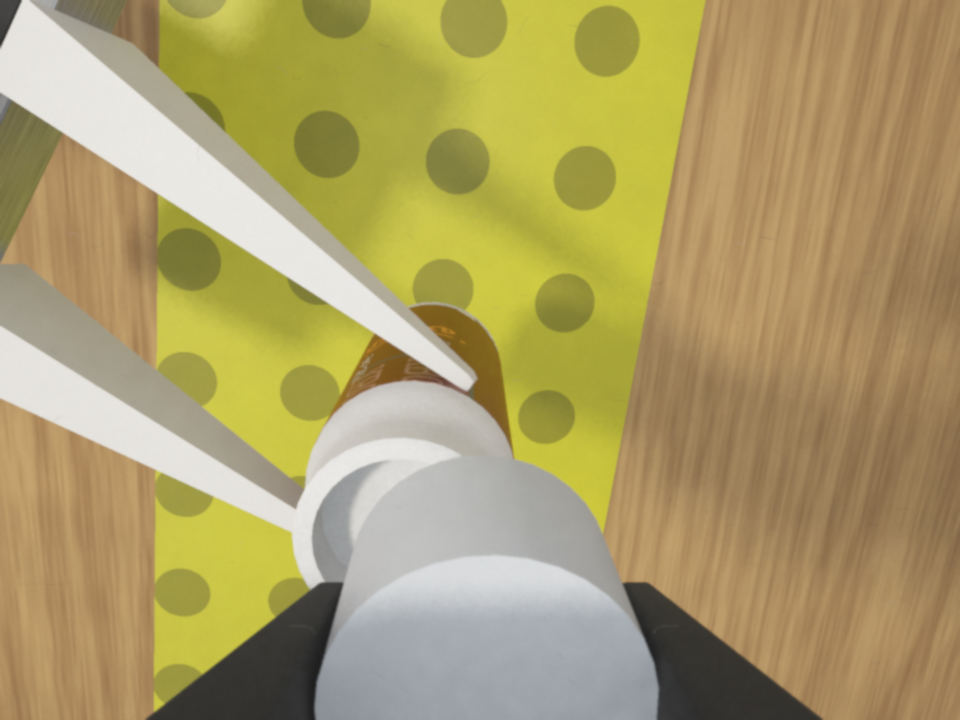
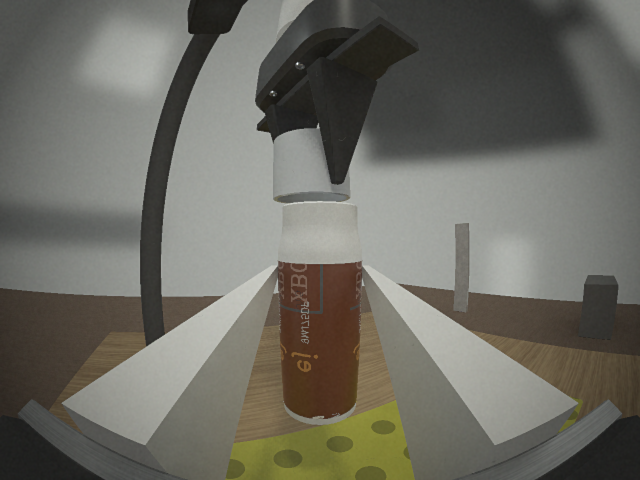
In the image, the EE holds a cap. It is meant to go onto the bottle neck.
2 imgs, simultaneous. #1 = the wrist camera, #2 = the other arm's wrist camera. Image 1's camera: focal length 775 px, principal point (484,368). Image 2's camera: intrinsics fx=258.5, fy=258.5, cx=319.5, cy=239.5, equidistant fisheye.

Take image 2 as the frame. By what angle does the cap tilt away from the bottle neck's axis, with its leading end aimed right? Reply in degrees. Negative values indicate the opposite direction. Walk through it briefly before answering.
Leading end at (311,199)
30 mm back along its center line: (310,146)
If it were straight, that would be at (312,146)
The difference has a component of 1.2 px left
At about 1.82 px/mm, that's 1.2 / 1.82 = 0.7 mm
Its rear end leans asin(0.7 / 30) = 1° that way, so its leading end points right
Answer: +1
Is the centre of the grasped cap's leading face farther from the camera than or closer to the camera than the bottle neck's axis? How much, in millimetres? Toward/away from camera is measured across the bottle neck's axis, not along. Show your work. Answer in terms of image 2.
Image 2: leading end at (311,199), bottle neck at (319,206)
Image 1: leading end at (480,575), bottle neck at (401,542)
Let g be the gap along the axis, d the offset away from image 2's camera, and s the offset to the right in image 2
s ≈ -4.1 mm
In image 2 it looks 3.7 mm out along the axis: 0.99 g - 0.12 d = 3.7
In image 1 it looks 13.2 mm across the axis (right is positive): 0.93 d - 0.36 s = 13.2
Solving: g = 5.3 mm, d = 12.6 mm
Answer: Farther, 12.6 mm
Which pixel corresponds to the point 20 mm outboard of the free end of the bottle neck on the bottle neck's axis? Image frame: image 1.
(389,612)
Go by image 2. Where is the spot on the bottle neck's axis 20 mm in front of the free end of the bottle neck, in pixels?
(319,166)
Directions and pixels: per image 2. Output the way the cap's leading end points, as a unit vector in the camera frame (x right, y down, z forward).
[0.02, 1.00, 0.00]
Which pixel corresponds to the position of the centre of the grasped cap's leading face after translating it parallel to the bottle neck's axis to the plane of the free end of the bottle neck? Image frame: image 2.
(311,209)
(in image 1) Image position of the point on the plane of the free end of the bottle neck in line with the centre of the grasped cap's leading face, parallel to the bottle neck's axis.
(480,559)
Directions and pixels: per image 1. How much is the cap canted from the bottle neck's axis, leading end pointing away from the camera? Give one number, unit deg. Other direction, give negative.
+1
